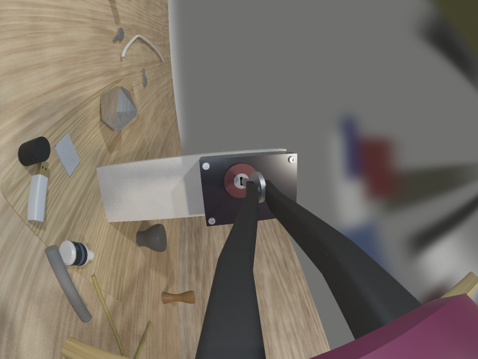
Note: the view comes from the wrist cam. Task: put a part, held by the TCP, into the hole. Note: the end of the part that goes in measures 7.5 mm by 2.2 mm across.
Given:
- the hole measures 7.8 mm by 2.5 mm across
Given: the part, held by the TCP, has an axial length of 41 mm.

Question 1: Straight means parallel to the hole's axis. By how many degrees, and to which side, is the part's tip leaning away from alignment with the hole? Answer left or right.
10 degrees, left
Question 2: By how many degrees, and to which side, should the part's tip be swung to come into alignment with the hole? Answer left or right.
10 degrees, right
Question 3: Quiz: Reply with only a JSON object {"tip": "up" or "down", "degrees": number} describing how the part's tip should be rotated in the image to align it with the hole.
{"tip": "up", "degrees": 5}
